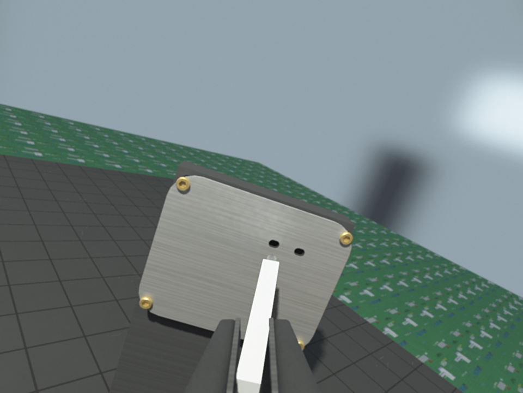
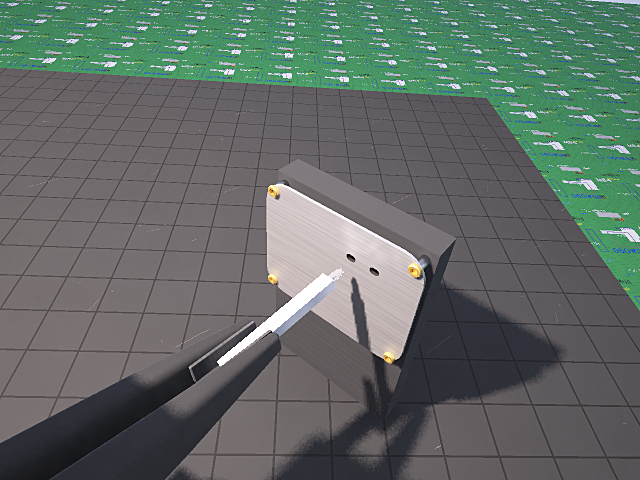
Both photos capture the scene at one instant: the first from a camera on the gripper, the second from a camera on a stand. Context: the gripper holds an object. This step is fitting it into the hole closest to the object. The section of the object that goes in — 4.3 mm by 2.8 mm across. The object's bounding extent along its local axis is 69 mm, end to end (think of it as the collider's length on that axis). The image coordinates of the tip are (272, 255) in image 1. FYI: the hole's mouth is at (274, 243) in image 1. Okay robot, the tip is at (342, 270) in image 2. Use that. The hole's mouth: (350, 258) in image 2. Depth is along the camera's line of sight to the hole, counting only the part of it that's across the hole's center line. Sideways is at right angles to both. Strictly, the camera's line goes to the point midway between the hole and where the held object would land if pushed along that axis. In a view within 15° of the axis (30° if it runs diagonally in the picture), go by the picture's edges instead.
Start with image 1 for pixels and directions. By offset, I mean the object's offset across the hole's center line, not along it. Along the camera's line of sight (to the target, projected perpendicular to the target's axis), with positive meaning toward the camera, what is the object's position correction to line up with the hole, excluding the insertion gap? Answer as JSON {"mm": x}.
{"mm": 2.9}
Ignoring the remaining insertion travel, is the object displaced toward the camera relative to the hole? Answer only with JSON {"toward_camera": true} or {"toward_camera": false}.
{"toward_camera": false}
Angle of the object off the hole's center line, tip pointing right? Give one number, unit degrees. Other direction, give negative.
12
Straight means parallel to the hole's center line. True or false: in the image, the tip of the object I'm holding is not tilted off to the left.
True
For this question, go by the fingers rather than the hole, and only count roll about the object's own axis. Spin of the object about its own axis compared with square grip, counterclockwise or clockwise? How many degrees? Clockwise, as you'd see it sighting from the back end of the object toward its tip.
Can't tell exactly from this view: somewhere between 28° clockwise and 0°. A closer look or another angle would help.
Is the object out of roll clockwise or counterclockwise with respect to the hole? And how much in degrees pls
Can't tell exactly from this view: somewhere between 0° and 29° counterclockwise. I'd look again from closer, or from another side.
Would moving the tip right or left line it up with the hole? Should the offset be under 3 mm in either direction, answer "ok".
ok
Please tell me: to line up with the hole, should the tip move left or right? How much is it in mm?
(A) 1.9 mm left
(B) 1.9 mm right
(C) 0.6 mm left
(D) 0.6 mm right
B
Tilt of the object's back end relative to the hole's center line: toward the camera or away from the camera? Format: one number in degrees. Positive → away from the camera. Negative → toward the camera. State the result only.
6
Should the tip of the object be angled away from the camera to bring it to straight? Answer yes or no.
yes
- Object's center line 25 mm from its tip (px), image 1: (265, 289)
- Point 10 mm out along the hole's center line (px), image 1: (275, 252)
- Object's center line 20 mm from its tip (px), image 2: (311, 295)
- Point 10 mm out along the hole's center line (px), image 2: (338, 269)
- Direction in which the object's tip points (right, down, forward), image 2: [0.72, -0.56, 0.42]
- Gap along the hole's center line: 6.3 mm
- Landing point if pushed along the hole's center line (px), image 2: (349, 263)
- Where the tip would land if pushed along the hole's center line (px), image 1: (271, 250)
